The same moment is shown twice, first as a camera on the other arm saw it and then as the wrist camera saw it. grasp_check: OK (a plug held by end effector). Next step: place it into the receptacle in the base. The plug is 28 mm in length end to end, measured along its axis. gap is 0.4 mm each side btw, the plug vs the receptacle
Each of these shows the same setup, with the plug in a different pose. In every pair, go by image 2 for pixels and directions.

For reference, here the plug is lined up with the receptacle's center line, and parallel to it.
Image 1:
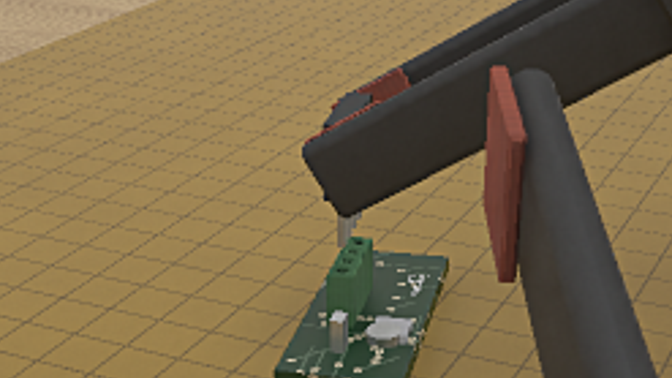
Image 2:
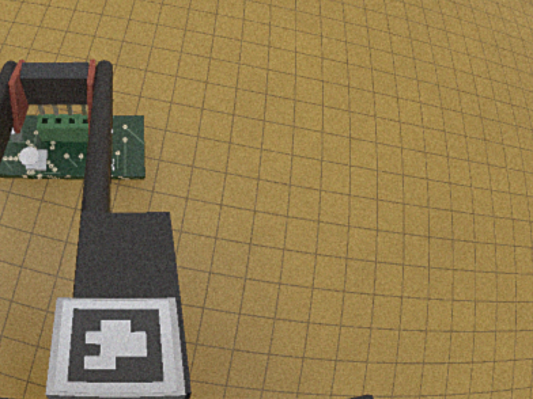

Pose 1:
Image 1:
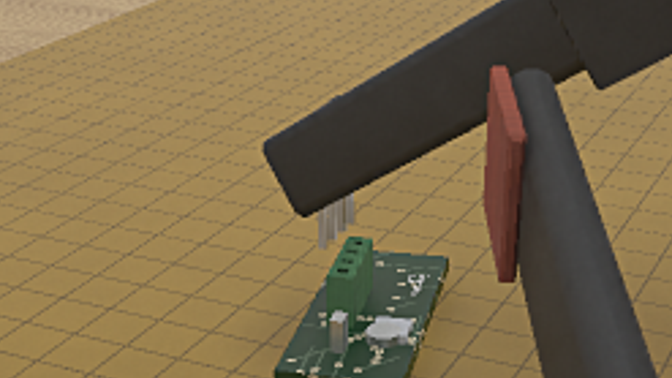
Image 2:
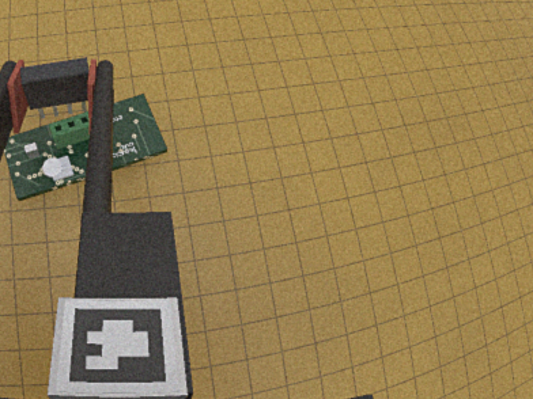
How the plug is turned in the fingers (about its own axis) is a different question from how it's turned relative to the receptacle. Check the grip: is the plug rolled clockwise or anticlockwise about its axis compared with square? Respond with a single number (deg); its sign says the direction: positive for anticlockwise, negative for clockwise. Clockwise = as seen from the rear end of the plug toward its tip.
+10
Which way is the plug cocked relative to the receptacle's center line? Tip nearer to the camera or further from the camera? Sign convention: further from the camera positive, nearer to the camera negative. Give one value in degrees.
-2
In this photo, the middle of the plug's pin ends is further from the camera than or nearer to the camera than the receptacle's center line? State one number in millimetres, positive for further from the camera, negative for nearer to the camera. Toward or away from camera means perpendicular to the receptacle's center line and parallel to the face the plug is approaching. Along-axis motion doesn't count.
+1.6
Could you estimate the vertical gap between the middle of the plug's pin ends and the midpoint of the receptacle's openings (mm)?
6.4 mm

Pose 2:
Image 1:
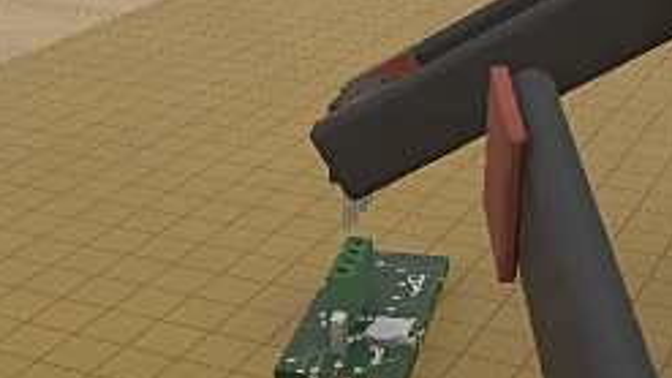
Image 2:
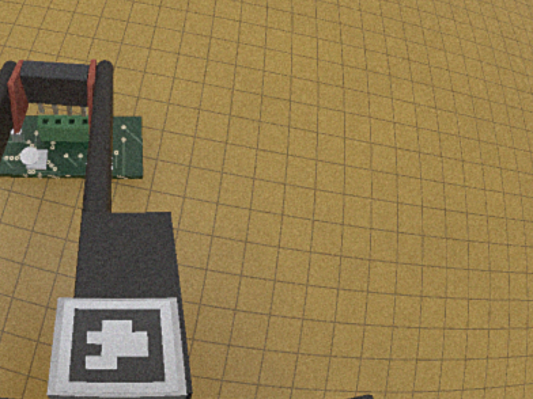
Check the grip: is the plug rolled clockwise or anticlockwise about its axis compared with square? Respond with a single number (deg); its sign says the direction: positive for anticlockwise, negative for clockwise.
-5
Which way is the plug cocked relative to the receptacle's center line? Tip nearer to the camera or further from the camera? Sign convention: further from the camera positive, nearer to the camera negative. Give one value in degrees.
0
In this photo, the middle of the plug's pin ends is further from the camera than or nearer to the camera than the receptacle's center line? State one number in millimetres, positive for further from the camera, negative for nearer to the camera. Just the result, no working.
-1.9
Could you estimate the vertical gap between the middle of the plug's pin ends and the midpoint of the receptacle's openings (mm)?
9.4 mm

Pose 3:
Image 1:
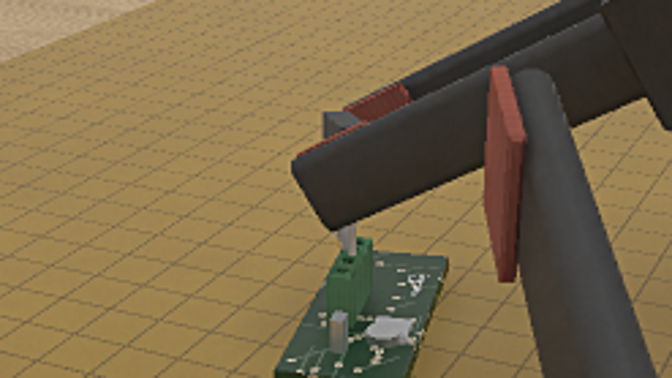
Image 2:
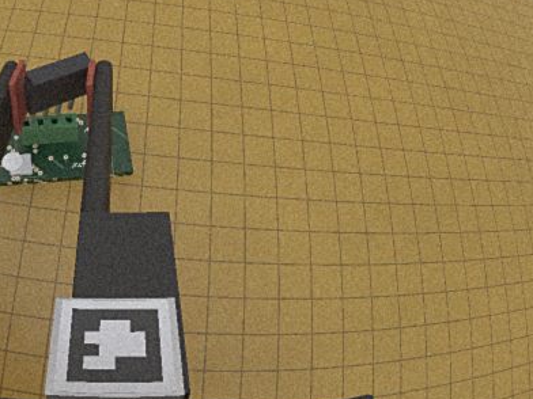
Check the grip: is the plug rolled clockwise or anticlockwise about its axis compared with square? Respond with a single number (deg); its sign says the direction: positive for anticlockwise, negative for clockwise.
+32
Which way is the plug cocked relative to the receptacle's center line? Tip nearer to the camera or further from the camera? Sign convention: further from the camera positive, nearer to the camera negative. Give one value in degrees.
-1
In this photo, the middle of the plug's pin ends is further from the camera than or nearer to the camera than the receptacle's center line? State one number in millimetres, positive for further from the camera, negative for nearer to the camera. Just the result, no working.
+1.4
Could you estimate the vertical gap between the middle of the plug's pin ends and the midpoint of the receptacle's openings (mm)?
1.6 mm

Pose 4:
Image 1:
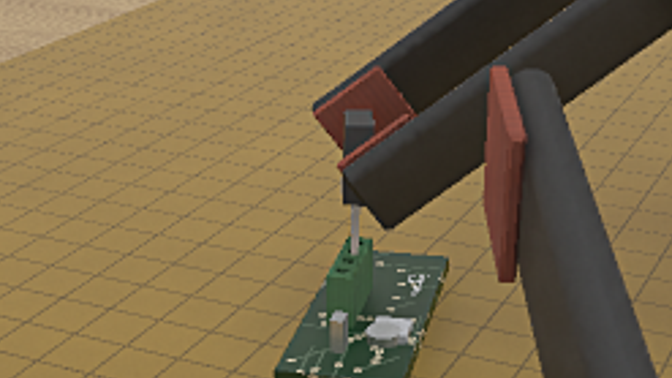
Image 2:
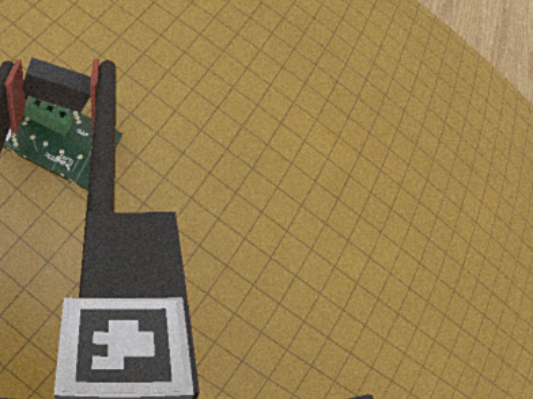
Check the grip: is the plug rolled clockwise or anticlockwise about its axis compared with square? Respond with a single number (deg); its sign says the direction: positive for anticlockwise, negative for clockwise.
-13
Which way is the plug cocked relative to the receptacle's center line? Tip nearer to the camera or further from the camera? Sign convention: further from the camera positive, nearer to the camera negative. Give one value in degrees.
+6
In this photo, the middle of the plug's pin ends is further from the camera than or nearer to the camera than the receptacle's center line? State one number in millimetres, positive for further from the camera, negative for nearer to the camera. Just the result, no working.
-1.5
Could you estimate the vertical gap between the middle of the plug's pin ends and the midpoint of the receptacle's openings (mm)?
1.6 mm
